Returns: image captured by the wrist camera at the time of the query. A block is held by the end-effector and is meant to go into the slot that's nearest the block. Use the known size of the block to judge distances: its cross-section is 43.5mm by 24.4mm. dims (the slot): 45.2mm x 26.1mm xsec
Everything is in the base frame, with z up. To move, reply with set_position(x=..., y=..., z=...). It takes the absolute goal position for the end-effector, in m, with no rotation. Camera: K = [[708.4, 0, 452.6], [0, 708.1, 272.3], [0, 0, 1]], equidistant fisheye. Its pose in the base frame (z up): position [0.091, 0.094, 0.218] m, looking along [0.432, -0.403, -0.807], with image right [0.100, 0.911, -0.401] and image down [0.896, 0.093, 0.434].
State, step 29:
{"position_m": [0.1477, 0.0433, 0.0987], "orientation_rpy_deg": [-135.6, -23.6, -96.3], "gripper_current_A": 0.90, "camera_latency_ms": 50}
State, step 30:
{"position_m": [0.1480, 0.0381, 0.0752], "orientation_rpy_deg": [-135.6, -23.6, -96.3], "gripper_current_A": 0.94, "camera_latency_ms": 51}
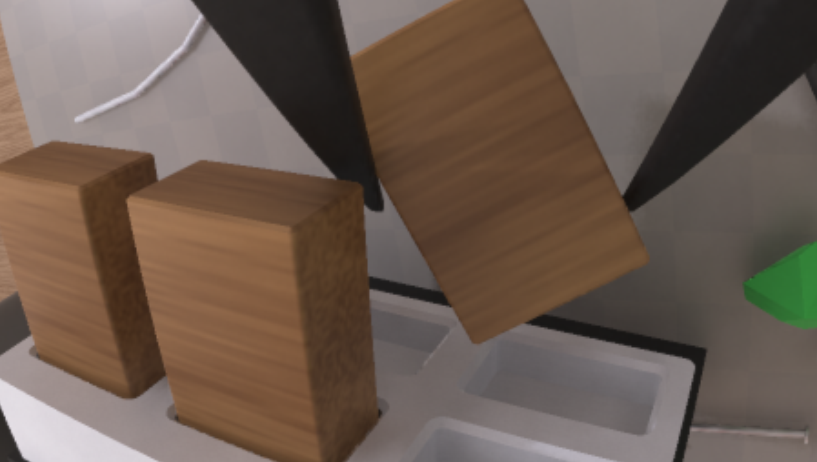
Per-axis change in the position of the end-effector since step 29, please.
[0.0003, -0.0052, -0.0235]
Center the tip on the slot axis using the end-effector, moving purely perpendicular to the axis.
set_position(x=0.1485, y=0.0429, z=0.0771)
